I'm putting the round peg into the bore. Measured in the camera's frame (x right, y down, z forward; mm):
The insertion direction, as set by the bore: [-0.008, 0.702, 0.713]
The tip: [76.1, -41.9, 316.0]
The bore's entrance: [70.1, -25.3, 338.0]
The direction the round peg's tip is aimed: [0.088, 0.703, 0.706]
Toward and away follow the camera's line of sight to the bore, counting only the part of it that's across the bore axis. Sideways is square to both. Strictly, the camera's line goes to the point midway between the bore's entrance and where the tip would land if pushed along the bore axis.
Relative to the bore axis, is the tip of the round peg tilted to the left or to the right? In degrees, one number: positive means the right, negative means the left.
5
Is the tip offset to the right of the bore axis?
Yes
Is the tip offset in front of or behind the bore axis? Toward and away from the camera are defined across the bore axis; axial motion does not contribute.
In front
